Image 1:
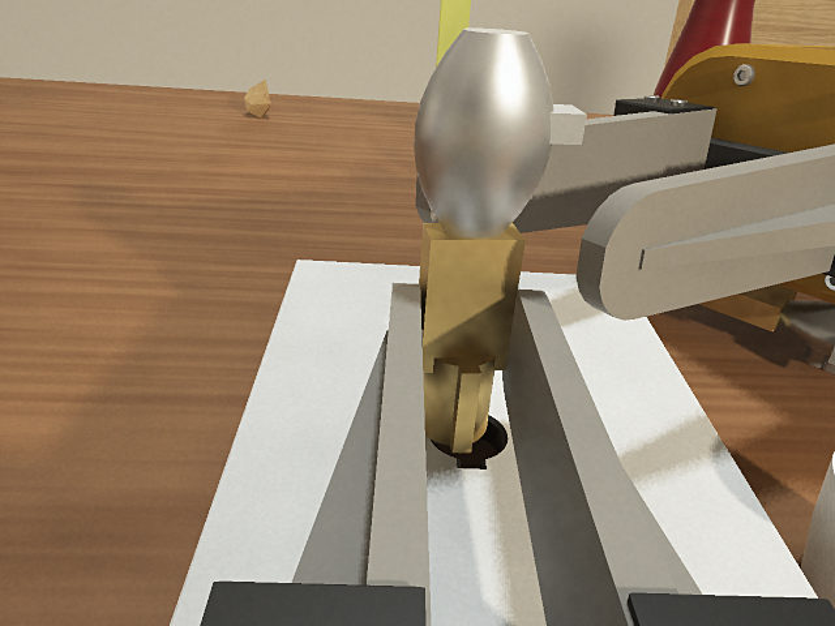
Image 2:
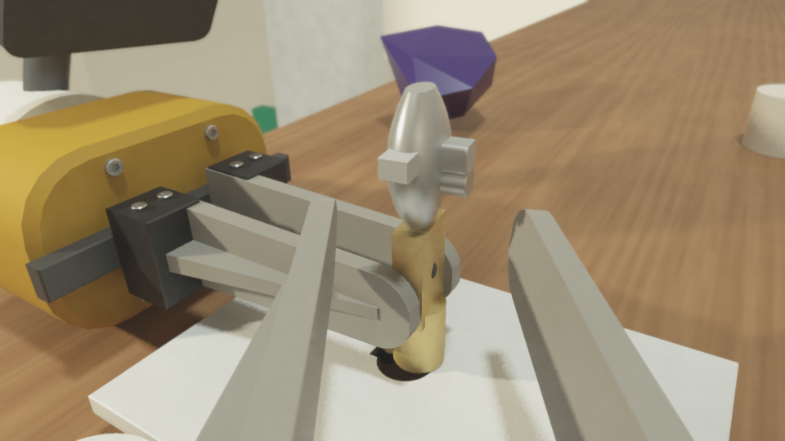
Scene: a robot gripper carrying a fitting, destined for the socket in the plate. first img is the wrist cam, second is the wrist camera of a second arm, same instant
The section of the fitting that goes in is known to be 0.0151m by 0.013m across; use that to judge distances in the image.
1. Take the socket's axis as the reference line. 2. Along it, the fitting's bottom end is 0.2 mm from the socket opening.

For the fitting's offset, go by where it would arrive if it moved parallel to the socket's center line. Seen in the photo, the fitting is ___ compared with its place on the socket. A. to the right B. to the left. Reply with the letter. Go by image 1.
B
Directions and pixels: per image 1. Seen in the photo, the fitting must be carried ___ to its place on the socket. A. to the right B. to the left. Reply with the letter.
A
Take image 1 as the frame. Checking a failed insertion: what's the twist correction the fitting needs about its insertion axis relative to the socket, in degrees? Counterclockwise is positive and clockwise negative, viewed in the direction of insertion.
-9°
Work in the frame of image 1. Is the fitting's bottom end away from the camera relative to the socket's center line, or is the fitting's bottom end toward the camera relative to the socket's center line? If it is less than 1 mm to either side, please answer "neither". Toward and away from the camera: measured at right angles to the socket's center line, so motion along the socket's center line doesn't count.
Away
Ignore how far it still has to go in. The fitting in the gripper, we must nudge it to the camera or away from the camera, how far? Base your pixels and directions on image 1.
To the camera, 1.8 mm.
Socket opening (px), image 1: (468, 433)
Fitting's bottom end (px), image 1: (451, 424)
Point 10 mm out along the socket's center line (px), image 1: (473, 389)
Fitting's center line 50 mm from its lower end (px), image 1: (481, 162)
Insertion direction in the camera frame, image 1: [-0.07, 0.87, 0.48]
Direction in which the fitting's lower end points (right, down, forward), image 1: [-0.07, 0.88, 0.48]
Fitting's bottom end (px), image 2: (418, 356)
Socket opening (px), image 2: (405, 360)
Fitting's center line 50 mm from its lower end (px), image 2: (420, 174)
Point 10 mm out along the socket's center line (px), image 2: (405, 329)
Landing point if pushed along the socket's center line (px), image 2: (418, 357)
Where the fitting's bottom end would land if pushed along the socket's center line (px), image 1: (451, 425)
